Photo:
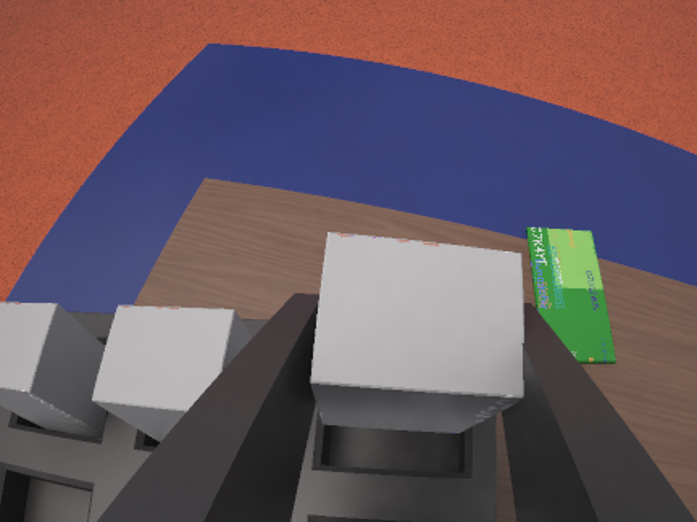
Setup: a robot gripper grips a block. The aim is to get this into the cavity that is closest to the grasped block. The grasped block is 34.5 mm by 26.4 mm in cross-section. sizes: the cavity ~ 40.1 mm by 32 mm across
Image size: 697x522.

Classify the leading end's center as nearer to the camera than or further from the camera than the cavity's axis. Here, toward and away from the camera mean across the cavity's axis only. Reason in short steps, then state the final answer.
Leading end at [394, 378], cavity at [395, 412]
Gap along the axis ≈ 15.5 mm
Pushed straight in, it lands at [394, 397]
Its miss has a component of 15.0 px further from the camera
Scale that way ≈ 3.35 px/mm
Offset = 15.0 / 3.35 = 4.5 mm
So: further
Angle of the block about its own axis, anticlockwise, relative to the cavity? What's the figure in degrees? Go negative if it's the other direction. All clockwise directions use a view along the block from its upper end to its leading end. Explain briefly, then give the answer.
Across its leading end, its midline runs from [326, 373] to [459, 383]
Matched to the cavity, that would run from [326, 372] to [459, 384]
So it's rolled about 1° anticlockwise
So: 1
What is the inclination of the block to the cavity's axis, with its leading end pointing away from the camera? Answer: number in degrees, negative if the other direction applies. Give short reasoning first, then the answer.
If it were straight, the block would be seen about 21° from end-on
It's seen about 14° from end-on
Its upper end leans 21 - 14 = 7° nearer to the camera, so its leading end points further from the camera
So: 7
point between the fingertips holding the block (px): [411, 326]
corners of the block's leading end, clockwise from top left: [331, 324], [460, 335], [458, 433], [322, 424]
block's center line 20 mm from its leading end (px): [403, 358]
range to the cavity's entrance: 14.3 cm
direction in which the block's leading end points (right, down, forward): [-0.16, 0.29, 0.94]
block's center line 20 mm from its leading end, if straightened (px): [392, 346]
